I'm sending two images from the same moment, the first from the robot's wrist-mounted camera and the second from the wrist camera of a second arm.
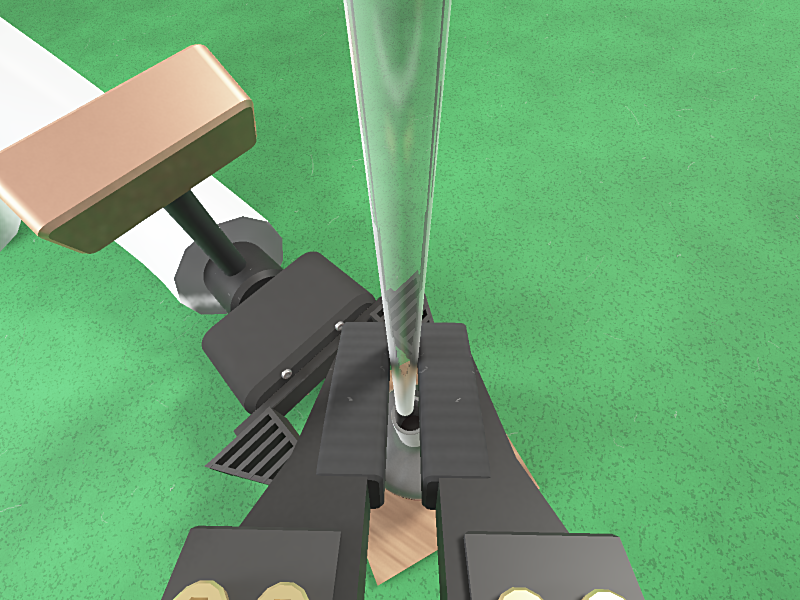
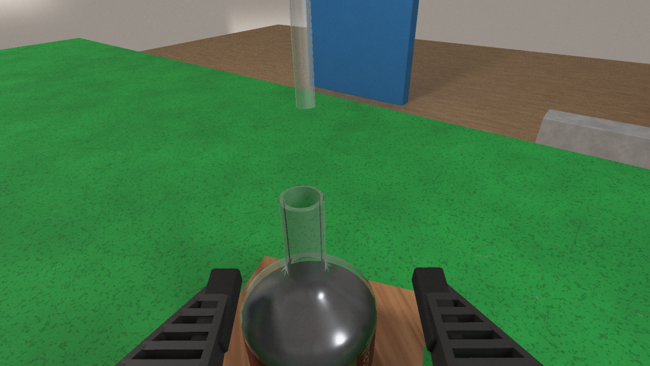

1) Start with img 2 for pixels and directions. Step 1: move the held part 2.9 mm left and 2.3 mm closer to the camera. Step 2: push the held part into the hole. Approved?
Not yet. Tilt the held part's tail end 5° closer to the camera, pivoting on its tip. Then make that move, and guide it straight in.
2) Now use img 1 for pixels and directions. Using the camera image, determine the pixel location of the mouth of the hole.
[410, 414]
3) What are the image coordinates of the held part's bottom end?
[404, 406]
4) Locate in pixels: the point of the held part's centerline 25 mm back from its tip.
[404, 387]
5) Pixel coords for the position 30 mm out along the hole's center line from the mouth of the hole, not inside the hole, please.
[404, 393]
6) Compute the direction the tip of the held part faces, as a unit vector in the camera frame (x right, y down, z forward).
[0.02, 0.45, 0.89]
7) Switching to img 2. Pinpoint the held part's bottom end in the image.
[305, 106]
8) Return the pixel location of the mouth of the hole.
[301, 197]
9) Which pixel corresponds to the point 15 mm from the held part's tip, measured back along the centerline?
[302, 48]
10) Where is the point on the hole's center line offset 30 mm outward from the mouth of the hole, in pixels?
[295, 105]
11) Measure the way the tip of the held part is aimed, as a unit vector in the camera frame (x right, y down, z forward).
[0.03, 0.88, 0.47]
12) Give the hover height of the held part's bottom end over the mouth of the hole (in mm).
28.7
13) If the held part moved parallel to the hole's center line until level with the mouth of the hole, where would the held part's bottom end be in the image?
[310, 192]
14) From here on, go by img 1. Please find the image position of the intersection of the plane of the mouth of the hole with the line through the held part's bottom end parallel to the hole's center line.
[410, 425]
